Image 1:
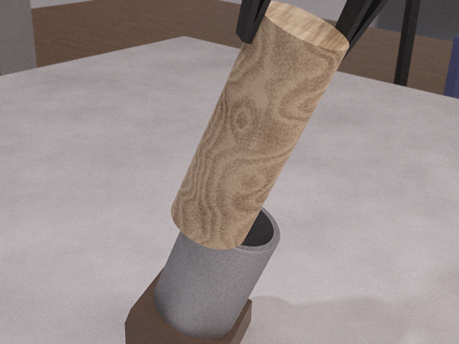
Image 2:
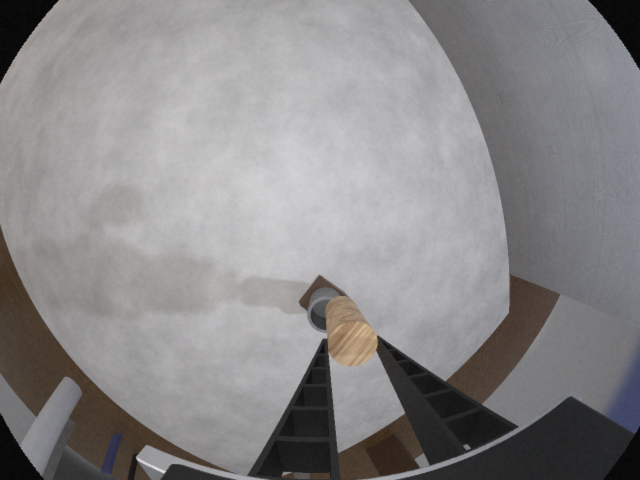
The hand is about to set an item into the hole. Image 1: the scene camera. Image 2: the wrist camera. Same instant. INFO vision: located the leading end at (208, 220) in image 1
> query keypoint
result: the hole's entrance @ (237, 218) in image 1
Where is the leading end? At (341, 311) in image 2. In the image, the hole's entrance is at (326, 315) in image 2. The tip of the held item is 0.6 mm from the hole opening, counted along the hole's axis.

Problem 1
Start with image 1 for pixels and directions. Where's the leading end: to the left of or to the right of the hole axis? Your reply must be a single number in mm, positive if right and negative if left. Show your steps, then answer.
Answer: Leading end at (208, 220), hole at (237, 218)
Gap along the axis ≈ 0.6 mm
Pushed straight in, it lands at (208, 222)
Its miss has a component of 24.7 px left
Scale that way ≈ 2.83 px/mm
Offset = 24.7 / 2.83 = 8.7 mm
Answer: -8.7

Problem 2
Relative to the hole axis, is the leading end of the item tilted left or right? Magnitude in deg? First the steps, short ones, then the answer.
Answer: Leading end at (208, 220)
50 mm back along its center line: (267, 101)
If it were straight, that would be at (265, 98)
The difference has a component of 3.2 px right
At about 3.28 px/mm, that's 3.2 / 3.28 = 1.0 mm
Its tail end leans asin(1.0 / 50) = 1° that way, so its leading end points left
Answer: 1° left

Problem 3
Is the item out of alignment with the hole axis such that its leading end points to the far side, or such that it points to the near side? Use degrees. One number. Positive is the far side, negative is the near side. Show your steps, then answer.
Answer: If it were straight, the item would be seen about 55° from end-on
It's seen about 54° from end-on
Its tail end leans 55 - 54 = 1° to the near side, so its leading end points to the far side
Answer: +1

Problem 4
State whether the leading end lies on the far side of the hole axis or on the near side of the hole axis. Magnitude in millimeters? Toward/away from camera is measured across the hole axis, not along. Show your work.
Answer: Image 1: leading end at (208, 220), hole at (237, 218)
Image 2: leading end at (341, 311), hole at (326, 315)
Let g be the gap along the axis, d the offset away from image 1's camera, and s the offset to the right in image 1
s ≈ -8.7 mm
In image 1 it looks -5.0 mm out along the axis: 0.84 g + 0.55 d + 0.01 s = -5.0
In image 2 it looks 12.8 mm across the axis (right is positive): -0.61 d - 0.8 s = 12.8
Solving: g = 0.4 mm, d = -9.6 mm
Answer: 9.6 mm to the near side
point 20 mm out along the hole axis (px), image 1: (258, 175)
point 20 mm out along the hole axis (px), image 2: (327, 322)
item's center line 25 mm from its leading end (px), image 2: (344, 319)
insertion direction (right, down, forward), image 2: [-0.01, 0.00, 1.00]
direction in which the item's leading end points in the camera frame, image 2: [-0.01, 0.03, 1.00]
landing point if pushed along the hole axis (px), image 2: (341, 311)
